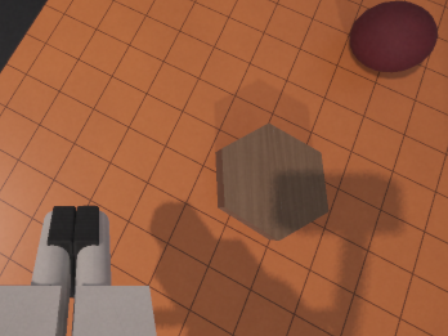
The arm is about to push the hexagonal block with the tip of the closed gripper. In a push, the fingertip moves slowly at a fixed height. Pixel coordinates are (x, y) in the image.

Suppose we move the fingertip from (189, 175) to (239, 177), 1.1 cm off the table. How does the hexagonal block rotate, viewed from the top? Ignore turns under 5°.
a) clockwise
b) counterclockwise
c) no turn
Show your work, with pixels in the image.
In the image, it goes mostly right.
The center of mass is at (269, 180).
The push's line passes through the center of mass.
Pushing right, through the center of mass, slides it with almost no turn.
Answer: c
